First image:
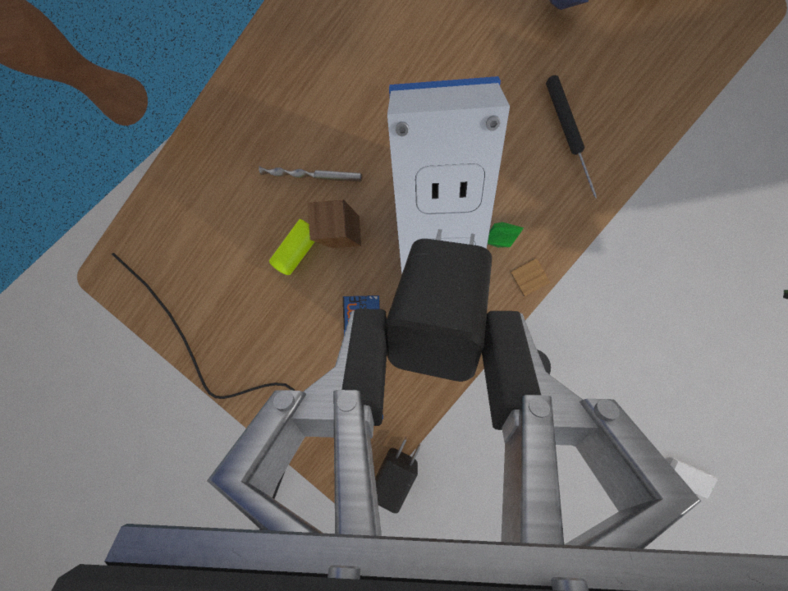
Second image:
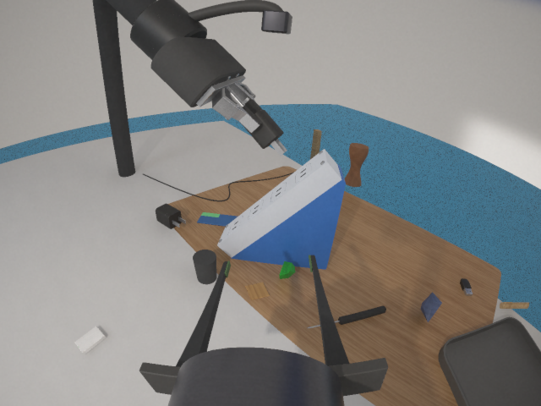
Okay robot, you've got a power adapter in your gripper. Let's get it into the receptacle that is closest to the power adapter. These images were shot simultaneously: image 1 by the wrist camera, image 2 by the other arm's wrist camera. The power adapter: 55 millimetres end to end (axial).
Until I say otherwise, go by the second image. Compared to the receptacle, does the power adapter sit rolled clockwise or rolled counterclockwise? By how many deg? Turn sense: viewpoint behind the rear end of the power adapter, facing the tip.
clockwise, 2.8°

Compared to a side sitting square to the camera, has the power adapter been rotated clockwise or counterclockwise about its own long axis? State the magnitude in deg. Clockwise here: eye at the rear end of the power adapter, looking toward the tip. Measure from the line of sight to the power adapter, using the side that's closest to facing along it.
Unclear from this view: probably between 25.0° clockwise and 13.0° counterclockwise. A closer look or another angle would help.

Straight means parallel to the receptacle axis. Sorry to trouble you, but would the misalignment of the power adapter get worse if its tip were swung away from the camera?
No

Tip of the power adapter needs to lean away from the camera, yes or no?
Yes

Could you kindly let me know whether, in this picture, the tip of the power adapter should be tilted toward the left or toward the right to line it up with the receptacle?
The tip should be tilted toward the right.

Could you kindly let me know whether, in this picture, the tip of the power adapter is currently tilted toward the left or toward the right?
The tip is tilted toward the left.

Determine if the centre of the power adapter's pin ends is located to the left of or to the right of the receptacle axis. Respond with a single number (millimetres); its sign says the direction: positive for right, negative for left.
-1.0
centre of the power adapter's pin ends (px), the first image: (455, 237)
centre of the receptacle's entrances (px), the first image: (449, 190)
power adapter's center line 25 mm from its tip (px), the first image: (446, 282)
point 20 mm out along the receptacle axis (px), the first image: (452, 216)
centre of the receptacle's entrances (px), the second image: (303, 172)
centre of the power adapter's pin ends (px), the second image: (283, 153)
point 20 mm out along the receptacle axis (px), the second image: (292, 160)
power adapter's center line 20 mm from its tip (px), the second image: (272, 139)
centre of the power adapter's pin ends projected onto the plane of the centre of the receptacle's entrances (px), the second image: (302, 173)
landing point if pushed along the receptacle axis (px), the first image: (450, 192)
